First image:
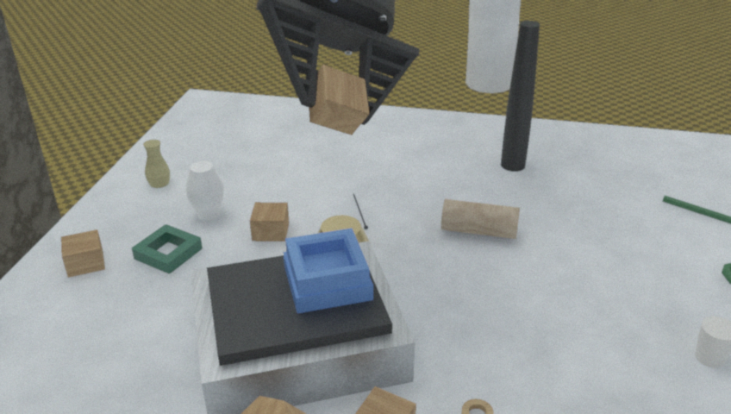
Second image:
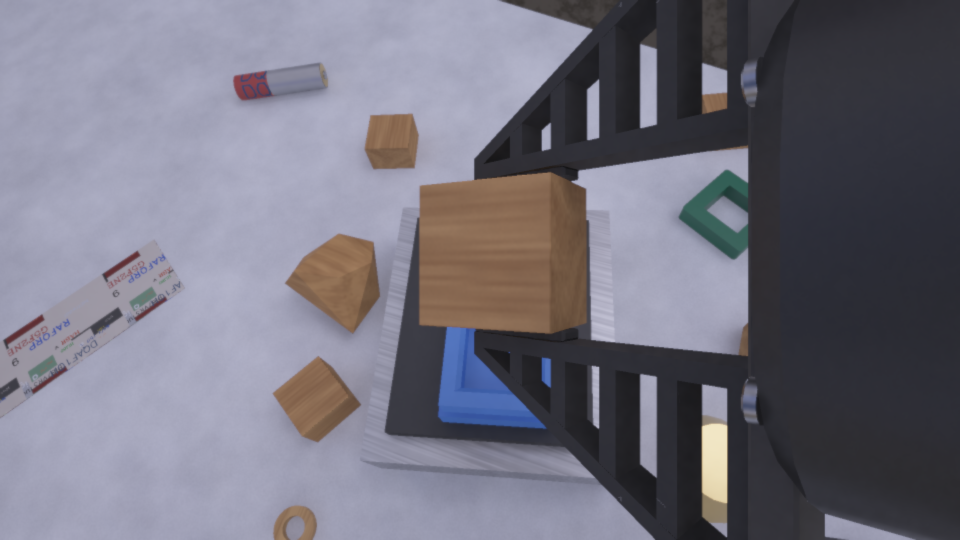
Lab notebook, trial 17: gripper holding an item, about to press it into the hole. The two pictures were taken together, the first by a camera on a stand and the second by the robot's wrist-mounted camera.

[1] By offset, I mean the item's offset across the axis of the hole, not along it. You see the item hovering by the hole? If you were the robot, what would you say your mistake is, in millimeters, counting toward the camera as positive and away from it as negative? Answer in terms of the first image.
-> -13 mm

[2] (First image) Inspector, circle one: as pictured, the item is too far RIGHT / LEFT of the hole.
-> Right

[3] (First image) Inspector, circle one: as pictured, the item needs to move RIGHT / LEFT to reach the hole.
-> Left

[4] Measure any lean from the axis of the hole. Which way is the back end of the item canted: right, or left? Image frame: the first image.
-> It's canted right.

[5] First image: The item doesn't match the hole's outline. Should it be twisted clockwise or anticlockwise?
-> anticlockwise

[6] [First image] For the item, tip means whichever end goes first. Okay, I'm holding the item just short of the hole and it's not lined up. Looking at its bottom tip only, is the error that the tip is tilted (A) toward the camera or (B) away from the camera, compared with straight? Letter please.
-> B
